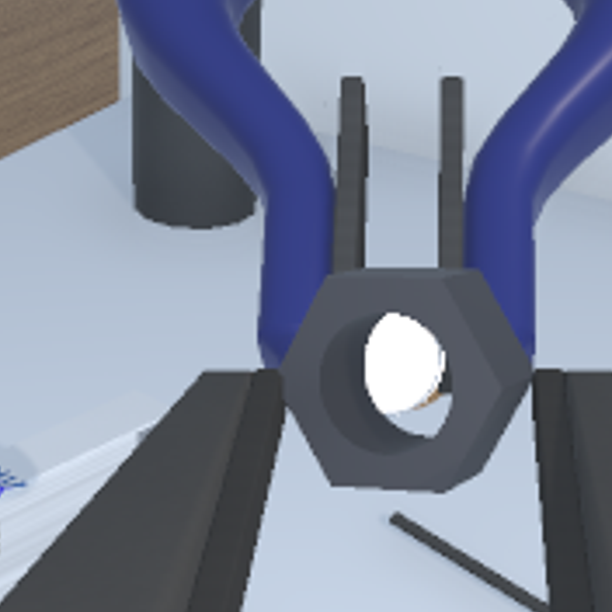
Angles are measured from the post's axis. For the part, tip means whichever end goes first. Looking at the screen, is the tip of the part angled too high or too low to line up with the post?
Too high
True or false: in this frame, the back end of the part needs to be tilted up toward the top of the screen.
True
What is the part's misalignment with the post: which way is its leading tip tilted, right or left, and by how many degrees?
Right, 20 degrees
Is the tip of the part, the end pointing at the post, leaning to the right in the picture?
Yes
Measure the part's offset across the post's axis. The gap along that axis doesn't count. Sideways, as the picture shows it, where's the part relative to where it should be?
Too far right
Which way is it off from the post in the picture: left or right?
Right
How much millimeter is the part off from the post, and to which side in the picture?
4 mm to the right
